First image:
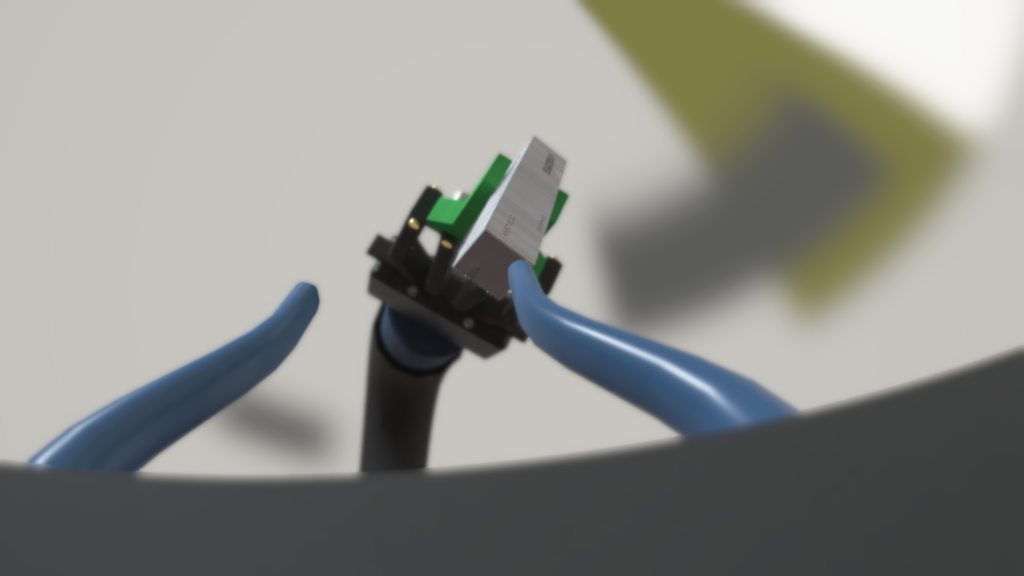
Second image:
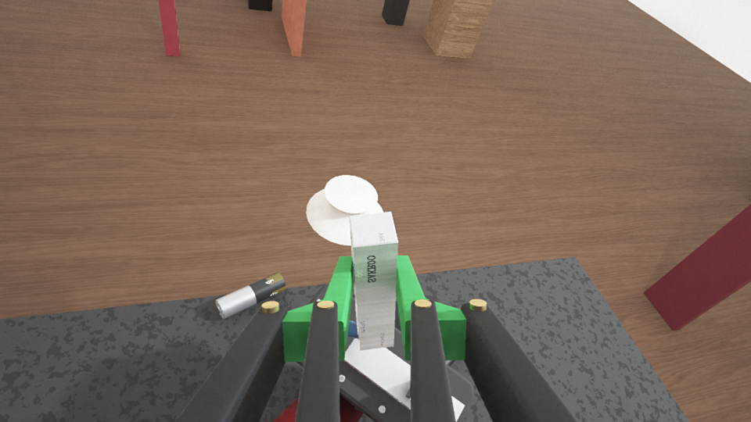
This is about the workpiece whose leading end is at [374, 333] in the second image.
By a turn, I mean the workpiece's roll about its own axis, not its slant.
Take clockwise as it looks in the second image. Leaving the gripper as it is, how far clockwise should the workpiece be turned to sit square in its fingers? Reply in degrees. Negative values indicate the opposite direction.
7

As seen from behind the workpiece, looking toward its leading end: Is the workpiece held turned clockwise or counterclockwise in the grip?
Counterclockwise

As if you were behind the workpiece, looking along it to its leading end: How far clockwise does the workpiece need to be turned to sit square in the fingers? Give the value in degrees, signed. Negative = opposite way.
7

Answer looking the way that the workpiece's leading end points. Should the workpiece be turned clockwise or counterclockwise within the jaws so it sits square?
Clockwise
